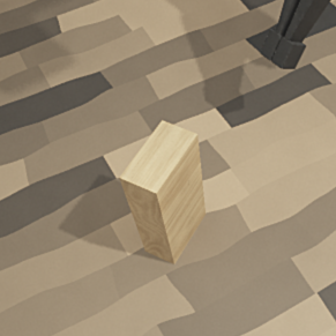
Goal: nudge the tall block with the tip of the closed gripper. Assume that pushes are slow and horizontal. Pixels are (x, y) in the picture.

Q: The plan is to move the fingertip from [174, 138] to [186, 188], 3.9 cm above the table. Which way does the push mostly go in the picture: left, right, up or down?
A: down

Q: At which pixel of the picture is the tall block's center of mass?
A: [168, 198]

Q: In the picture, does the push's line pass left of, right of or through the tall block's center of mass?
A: Right of it

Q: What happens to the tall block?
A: It slides, and turns clockwise by about 25° (seen from above).
